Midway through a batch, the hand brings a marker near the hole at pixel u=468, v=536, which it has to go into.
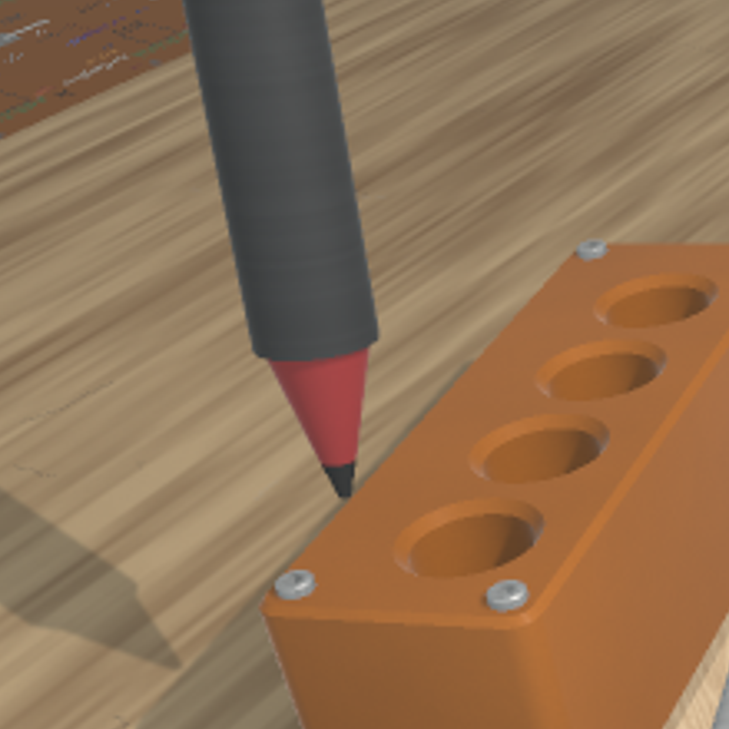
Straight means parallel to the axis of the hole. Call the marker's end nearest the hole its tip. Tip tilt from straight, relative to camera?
7° toward the camera.
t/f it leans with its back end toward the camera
false
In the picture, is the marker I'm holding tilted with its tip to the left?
Yes
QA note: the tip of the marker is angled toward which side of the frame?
Left
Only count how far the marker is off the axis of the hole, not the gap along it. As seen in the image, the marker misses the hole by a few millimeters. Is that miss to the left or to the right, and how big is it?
To the left, 15 mm
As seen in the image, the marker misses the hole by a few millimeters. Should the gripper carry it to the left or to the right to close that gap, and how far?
To the right, 15 mm
